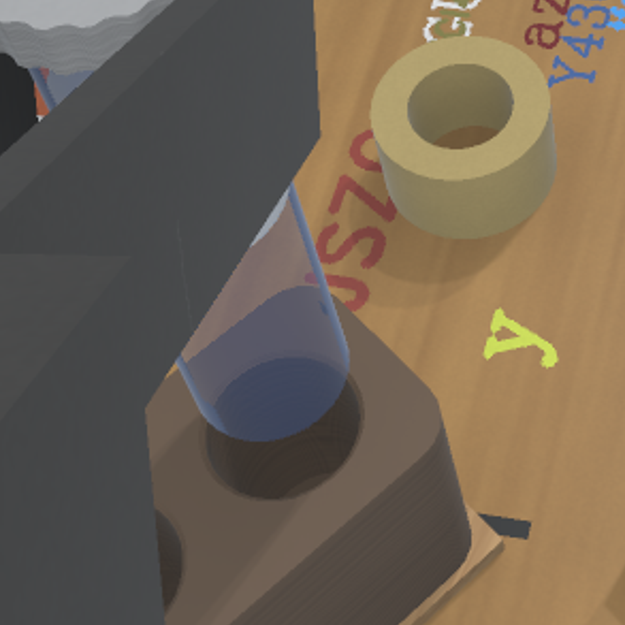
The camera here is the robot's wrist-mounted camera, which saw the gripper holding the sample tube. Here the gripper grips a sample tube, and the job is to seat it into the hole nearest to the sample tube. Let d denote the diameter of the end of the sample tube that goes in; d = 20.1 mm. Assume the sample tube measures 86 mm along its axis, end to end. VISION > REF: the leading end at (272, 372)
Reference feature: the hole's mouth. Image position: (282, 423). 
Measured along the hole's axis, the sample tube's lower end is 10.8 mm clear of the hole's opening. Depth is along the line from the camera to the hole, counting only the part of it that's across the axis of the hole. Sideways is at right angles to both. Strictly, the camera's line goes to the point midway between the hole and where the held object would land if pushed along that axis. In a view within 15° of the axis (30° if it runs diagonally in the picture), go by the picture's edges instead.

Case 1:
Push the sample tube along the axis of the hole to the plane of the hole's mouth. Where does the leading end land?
(288, 410)
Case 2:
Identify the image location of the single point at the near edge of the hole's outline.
(308, 487)
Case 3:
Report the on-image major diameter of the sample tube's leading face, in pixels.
145
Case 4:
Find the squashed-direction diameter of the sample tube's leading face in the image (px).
119
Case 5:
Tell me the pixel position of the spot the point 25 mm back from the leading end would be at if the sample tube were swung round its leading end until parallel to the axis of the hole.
(231, 273)
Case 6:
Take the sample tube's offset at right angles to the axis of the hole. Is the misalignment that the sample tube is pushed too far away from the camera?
Yes
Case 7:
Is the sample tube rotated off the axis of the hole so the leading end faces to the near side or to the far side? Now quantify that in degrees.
0.0 deg
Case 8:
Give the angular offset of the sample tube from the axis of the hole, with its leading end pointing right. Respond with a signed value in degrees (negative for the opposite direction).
0.0
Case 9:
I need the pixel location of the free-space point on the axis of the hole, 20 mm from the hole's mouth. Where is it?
(251, 352)
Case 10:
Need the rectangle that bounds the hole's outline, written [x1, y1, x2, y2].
[204, 354, 359, 496]
